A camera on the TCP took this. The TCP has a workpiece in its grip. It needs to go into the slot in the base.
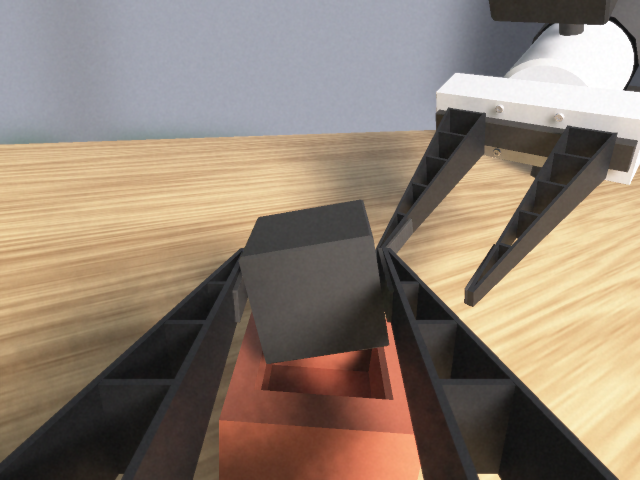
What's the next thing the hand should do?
Swing the workpiece's back end 15 deg right, pivoting on its bottom. Move the workpiece 0.6 mm farther from the camera. Then push it straight in.
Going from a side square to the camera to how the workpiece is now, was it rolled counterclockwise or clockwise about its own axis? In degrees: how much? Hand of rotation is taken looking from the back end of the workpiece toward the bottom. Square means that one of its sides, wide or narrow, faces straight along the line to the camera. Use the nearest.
6 deg clockwise
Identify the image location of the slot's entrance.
[324, 353]
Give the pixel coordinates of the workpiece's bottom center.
[327, 324]
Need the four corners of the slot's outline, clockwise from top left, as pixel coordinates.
[274, 319], [375, 327], [386, 395], [261, 385]
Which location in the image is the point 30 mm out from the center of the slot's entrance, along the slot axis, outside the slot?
[332, 280]
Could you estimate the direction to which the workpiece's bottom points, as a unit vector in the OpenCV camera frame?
[0.18, 0.92, 0.36]
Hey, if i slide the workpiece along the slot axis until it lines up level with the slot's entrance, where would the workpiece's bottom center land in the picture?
[324, 354]
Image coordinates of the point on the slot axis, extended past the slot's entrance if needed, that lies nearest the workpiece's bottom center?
[327, 323]
